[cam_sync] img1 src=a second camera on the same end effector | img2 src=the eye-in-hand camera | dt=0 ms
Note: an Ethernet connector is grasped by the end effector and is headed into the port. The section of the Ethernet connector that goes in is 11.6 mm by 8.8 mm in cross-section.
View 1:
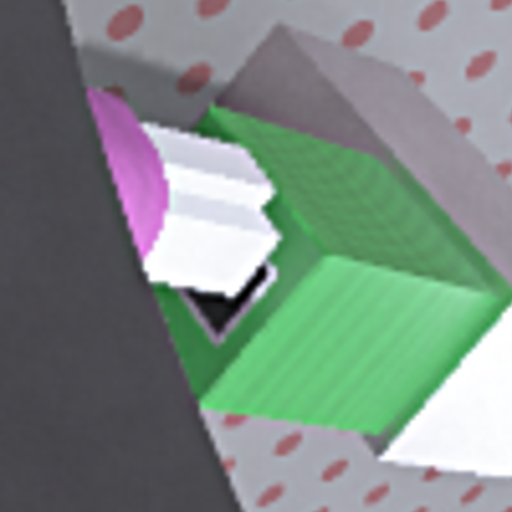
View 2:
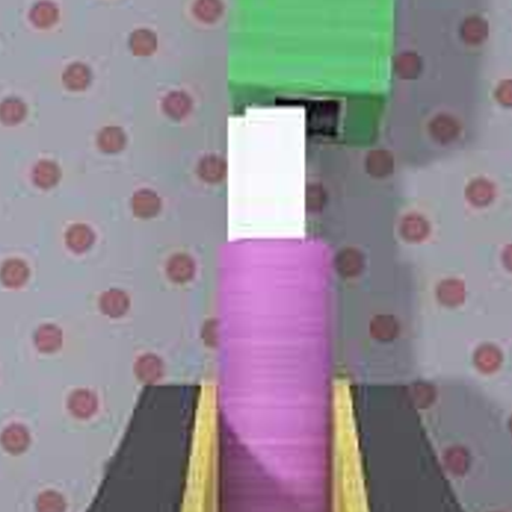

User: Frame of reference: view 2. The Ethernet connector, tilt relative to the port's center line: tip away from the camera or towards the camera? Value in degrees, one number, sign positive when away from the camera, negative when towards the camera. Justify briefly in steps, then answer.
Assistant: If it were straight, the Ethernet connector would be seen about 70° from end-on
It's seen about 73° from end-on
Its back end leans 73 - 70 = 3° away from the camera, so its tip points towards the camera
So: -3
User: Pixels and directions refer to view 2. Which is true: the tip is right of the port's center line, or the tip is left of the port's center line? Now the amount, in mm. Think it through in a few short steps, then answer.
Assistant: Tip at [275, 122], port at [307, 118]
Gap along the axis ≈ 0.6 mm
Pushed straight in, it lands at [275, 117]
Its miss has a component of 31.6 px left
Scale that way ≈ 8.52 px/mm
Offset = 31.6 / 8.52 = 3.7 mm
So: 3.7 mm left
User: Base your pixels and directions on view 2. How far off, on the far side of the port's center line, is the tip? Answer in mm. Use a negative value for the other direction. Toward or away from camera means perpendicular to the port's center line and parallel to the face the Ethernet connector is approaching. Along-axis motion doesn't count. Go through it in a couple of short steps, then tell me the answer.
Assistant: View 2: tip at [275, 122], port at [307, 118]
View 1: tip at [224, 216], port at [204, 251]
Let g be the gap along the axis, d the offset away from view 2's camera, and s the offset to the right in view 2
s ≈ -3.7 mm
In view 2 it looks 0.7 mm out along the axis: 0.94 g + 0.34 d + 0.01 s = 0.7
In view 1 it looks -3.3 mm across the axis (down is positive): -0.59 d + 0.81 s = -3.3
Solving: g = 0.6 mm, d = 0.5 mm
So: 0.5
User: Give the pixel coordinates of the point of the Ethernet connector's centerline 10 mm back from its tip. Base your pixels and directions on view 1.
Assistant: [144, 199]
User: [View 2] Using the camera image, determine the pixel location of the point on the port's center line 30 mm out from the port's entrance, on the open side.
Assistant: [291, 370]
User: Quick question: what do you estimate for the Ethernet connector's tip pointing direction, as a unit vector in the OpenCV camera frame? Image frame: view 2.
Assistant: [0.00, -1.00, 0.02]
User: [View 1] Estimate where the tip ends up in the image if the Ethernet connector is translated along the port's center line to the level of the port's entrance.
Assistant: [228, 217]
